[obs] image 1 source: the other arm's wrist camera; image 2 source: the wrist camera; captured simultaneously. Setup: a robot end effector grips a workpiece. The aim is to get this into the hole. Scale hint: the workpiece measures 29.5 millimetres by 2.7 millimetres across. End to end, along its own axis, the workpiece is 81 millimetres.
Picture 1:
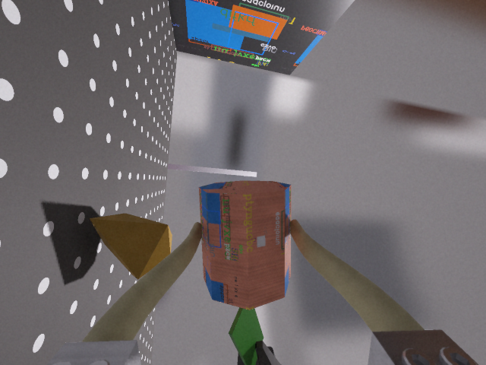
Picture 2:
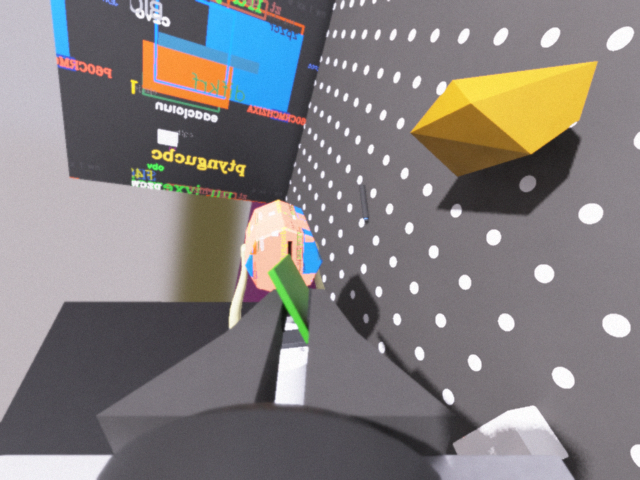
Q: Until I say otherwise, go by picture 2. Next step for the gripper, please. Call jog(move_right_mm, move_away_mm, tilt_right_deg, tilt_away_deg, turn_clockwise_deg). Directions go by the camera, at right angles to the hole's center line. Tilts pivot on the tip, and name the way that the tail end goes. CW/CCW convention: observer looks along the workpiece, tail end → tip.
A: jog(-3.4, 5.4, 5, 26, 29)
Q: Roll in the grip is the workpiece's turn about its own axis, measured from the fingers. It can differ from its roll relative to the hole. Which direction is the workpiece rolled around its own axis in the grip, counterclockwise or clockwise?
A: Counterclockwise
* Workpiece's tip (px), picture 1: (239, 311)
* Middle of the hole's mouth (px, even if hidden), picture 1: (241, 275)
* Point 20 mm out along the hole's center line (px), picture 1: (242, 303)
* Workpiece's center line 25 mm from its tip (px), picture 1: (246, 327)
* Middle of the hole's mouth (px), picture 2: (289, 260)
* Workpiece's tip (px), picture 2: (298, 275)
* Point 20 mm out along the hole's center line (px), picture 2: (293, 274)
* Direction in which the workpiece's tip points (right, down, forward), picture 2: [-0.03, -0.02, 1.00]
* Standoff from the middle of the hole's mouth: 31 mm
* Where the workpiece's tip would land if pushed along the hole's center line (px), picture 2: (293, 252)
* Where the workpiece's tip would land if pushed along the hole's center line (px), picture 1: (238, 270)
